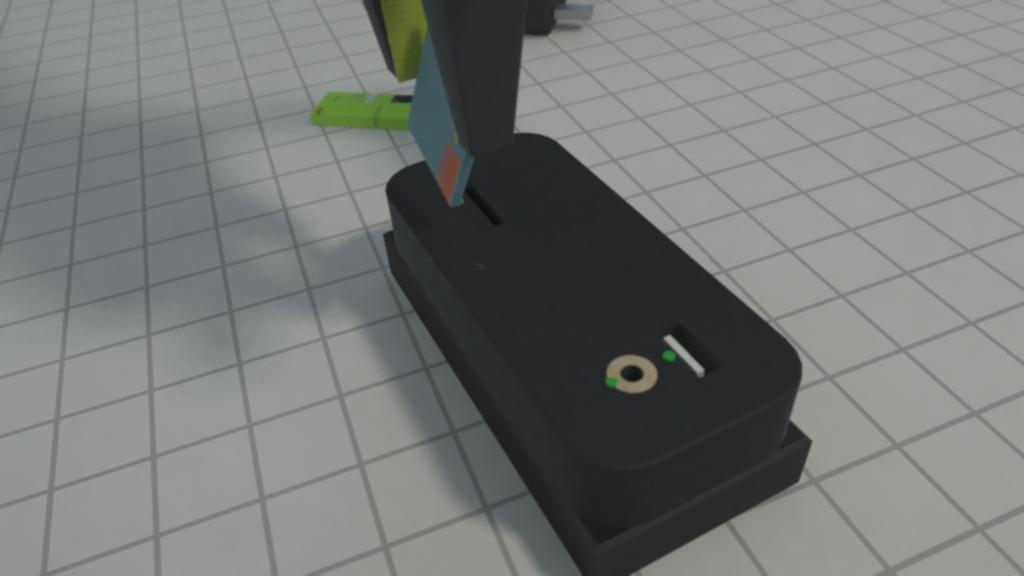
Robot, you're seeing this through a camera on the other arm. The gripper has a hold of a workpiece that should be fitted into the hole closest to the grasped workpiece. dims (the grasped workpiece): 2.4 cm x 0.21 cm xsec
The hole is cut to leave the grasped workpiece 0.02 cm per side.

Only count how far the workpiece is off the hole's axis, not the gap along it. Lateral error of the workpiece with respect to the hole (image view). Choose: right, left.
Left
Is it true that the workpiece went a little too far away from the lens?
No
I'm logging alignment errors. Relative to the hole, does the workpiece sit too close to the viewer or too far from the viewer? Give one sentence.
It sits too close to the viewer.
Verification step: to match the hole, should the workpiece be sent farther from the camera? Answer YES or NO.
YES
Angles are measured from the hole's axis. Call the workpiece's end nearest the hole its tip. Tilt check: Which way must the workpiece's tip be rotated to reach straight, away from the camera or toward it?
The tip must be rotated 13.7° toward the camera.
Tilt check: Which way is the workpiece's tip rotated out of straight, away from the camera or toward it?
The tip is rotated 13.7° away from the camera.
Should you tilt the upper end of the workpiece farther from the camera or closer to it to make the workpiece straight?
farther
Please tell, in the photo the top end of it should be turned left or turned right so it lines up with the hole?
left
